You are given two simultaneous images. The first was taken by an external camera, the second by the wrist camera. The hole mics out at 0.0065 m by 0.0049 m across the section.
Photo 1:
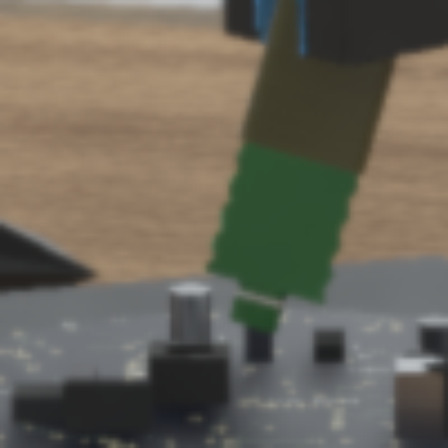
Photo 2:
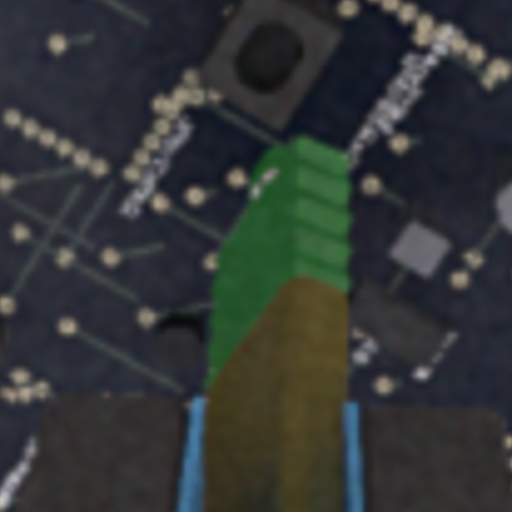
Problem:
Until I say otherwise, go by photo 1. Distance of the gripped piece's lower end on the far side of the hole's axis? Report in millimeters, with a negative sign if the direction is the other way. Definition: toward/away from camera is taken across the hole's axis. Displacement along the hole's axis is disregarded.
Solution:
5.7

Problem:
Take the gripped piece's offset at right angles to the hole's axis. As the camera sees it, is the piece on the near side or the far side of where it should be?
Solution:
the far side

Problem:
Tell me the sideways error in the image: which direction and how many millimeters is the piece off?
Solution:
Right, 7.7 mm

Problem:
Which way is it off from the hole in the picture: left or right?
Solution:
Right

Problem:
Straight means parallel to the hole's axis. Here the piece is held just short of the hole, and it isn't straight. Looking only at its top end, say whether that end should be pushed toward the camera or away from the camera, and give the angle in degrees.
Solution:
Toward the camera, 10°

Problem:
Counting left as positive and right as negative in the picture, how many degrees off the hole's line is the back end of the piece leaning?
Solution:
-16°

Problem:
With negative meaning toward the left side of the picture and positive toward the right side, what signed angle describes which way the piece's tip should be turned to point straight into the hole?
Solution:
+16°

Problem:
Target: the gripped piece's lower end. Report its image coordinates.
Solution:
(252, 326)

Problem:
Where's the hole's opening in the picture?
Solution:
(189, 349)

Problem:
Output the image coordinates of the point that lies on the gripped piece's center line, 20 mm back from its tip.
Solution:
(297, 169)

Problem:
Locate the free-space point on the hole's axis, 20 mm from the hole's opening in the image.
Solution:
(189, 188)

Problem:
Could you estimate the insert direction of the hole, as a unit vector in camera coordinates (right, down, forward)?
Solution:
[0.00, 0.96, 0.26]

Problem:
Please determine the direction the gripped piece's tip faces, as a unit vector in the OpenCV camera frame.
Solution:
[-0.27, 0.96, 0.10]

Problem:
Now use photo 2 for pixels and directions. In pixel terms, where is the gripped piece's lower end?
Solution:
(282, 172)

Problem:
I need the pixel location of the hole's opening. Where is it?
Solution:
(268, 58)

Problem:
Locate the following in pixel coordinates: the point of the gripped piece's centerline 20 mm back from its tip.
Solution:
(276, 336)

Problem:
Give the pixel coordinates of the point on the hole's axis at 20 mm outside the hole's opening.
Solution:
(257, 140)

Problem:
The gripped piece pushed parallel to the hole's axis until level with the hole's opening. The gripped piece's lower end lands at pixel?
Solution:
(282, 165)

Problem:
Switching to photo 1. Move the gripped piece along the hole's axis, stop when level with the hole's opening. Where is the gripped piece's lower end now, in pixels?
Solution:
(252, 338)

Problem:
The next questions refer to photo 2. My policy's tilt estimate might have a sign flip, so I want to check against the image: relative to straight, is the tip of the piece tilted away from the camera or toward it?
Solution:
The tip is tilted toward the camera.
